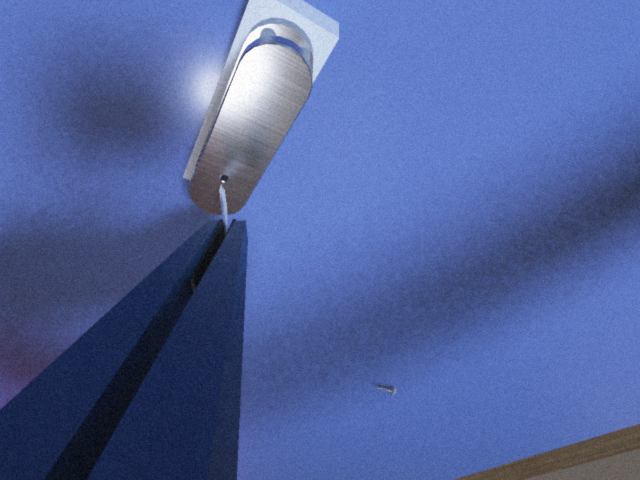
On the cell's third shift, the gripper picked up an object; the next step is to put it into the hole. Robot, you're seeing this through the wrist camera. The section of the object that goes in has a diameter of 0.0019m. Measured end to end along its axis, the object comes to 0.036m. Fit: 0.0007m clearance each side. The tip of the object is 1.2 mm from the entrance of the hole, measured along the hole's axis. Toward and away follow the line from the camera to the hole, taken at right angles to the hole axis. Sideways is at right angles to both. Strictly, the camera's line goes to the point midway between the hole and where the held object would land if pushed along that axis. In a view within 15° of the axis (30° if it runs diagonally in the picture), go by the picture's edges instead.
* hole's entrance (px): (224, 178)
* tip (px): (221, 184)
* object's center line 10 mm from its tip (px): (224, 207)
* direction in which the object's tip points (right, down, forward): [-0.21, -0.89, 0.40]
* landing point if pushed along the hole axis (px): (221, 181)
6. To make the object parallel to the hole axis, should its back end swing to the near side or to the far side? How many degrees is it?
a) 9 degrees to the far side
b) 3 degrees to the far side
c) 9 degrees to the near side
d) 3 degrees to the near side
c
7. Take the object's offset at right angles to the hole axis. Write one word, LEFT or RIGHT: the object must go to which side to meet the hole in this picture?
RIGHT
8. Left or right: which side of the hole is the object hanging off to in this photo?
left
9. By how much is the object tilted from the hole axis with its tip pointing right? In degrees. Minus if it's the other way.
-17
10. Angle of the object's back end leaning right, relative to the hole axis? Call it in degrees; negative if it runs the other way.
17
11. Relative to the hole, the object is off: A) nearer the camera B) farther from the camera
B
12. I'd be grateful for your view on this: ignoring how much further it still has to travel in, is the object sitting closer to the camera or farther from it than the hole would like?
farther
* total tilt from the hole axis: 19 degrees
